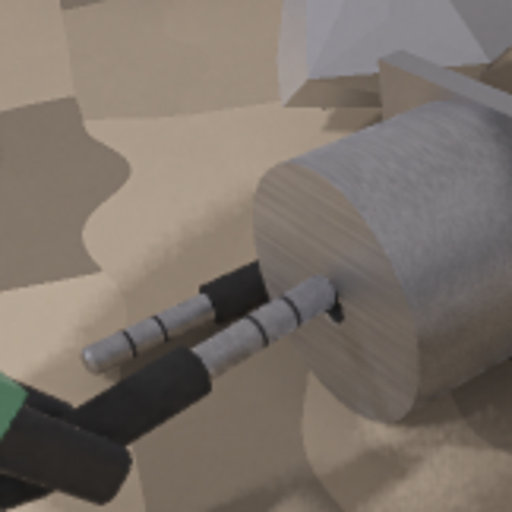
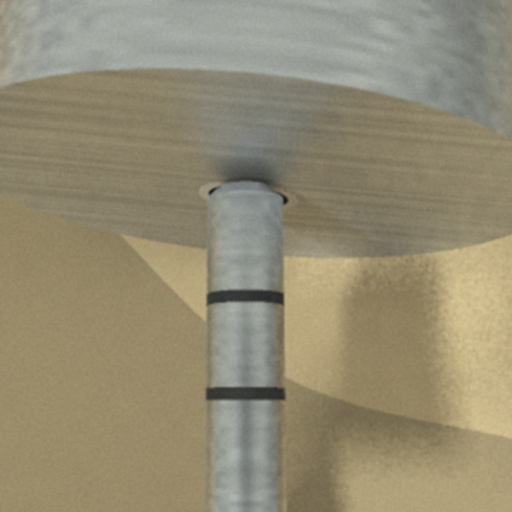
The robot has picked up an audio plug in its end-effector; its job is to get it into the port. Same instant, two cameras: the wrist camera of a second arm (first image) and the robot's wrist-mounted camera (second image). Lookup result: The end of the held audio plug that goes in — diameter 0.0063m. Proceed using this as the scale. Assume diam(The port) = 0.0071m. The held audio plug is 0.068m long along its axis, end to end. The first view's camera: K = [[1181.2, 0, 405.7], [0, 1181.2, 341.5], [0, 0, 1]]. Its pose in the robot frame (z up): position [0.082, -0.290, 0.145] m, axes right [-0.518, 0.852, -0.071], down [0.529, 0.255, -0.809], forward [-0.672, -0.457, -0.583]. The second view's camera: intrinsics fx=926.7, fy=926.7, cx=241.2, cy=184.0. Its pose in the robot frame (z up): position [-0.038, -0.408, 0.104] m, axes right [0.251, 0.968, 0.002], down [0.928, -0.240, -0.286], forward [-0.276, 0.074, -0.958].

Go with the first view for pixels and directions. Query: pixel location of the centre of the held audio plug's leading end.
(327, 288)

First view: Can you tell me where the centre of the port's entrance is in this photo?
(332, 305)

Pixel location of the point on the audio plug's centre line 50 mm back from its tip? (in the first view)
(92, 432)

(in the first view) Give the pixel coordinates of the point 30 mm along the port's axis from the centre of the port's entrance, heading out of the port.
(190, 375)

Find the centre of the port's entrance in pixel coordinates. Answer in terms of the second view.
(248, 196)

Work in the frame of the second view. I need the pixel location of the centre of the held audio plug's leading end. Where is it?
(245, 188)

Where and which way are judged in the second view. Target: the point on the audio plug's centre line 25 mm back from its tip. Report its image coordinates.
(245, 499)

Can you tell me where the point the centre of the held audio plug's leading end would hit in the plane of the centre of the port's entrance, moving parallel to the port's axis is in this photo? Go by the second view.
(245, 183)

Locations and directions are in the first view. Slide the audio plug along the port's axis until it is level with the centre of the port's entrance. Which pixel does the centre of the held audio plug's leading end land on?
(329, 287)

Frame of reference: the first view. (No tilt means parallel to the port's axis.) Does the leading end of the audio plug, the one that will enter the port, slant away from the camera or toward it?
away

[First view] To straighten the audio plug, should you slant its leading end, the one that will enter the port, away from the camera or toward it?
toward

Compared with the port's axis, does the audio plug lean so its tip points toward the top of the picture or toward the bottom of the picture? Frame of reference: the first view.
up

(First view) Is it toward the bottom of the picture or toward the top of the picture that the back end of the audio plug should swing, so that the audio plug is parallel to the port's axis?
up

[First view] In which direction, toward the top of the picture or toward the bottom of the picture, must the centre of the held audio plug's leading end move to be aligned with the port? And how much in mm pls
down, 3 mm

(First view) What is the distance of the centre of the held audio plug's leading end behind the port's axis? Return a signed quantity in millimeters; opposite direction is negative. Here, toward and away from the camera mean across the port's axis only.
-2
